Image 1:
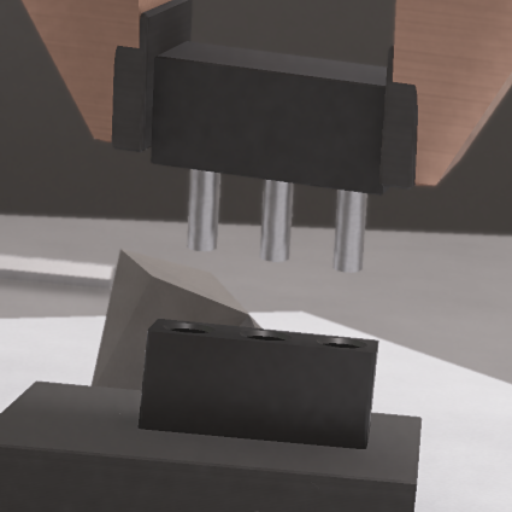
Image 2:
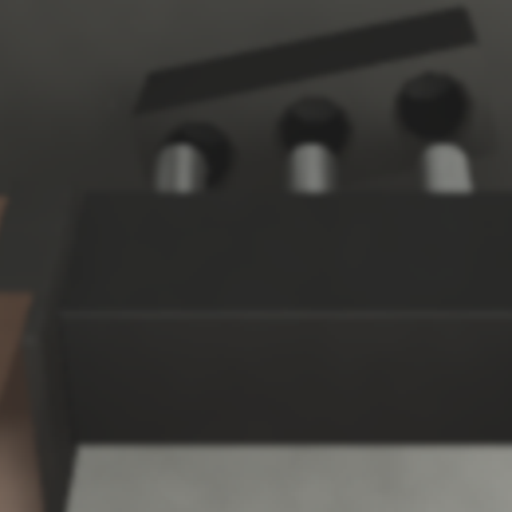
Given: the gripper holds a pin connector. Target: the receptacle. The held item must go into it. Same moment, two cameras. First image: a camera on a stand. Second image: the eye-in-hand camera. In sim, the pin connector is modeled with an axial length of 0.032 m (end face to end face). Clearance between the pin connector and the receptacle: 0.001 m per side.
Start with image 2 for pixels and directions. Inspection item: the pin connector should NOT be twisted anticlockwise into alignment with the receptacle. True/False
False
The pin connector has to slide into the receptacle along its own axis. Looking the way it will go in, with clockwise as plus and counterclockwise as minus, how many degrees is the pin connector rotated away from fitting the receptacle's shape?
+12.5°
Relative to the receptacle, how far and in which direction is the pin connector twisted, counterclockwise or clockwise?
It's twisted 12.5° clockwise.
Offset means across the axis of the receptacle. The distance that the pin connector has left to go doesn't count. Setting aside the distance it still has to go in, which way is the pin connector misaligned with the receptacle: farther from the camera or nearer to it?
Nearer
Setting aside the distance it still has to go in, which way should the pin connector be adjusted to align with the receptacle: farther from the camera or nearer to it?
Farther
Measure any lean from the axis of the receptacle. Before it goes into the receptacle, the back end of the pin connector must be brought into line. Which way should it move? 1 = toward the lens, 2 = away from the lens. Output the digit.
1
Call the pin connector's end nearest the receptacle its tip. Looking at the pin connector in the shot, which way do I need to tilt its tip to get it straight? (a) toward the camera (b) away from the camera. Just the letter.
b
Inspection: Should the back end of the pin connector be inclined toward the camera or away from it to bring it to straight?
The back end should be inclined 10.7° toward the camera.
